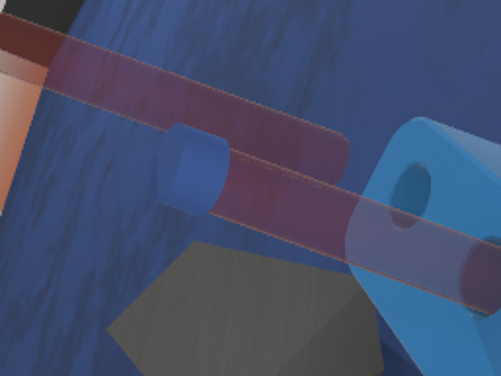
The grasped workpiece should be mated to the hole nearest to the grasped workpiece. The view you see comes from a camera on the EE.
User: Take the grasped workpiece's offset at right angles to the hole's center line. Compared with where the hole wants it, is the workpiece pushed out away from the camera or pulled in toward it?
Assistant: Pulled in

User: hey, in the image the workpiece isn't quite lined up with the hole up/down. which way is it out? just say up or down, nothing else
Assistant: up

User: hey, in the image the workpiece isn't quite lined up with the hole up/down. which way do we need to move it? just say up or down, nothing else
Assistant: down

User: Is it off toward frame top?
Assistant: Yes

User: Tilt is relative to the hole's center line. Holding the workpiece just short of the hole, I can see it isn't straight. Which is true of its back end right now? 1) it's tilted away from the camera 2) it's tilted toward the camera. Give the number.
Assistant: 1

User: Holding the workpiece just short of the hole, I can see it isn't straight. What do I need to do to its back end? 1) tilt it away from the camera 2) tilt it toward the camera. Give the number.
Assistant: 2

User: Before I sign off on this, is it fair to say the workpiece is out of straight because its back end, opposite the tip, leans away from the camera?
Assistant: Yes
